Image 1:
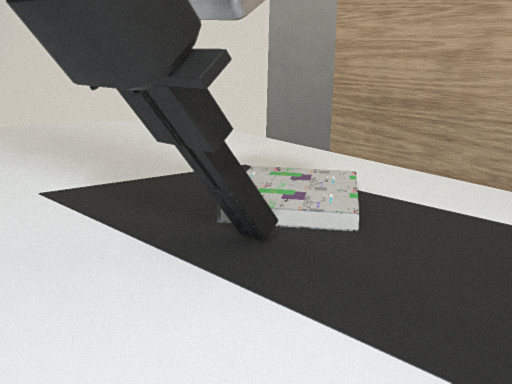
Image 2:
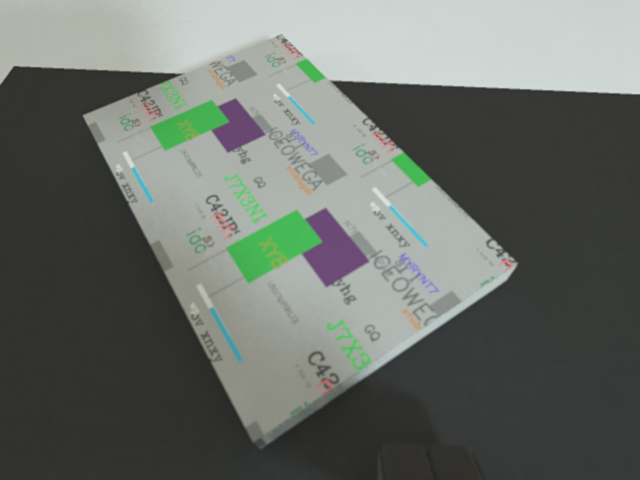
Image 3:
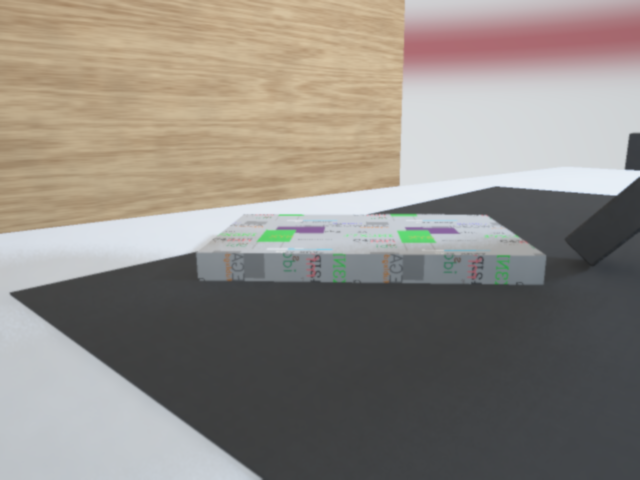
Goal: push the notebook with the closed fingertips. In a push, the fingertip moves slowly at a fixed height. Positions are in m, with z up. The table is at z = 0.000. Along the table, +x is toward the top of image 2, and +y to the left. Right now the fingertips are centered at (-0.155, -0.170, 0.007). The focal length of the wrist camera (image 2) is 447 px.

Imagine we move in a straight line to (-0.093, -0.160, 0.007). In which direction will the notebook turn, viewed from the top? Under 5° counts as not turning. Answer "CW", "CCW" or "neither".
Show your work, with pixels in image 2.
The push goes from (423, 474) to (366, 250).
In image 2, it goes mostly up.
The center of mass is at (273, 190).
The push's line passes right of the center of mass.
Pushing up, right of the center of mass, turns it counterclockwise.
Answer: CCW
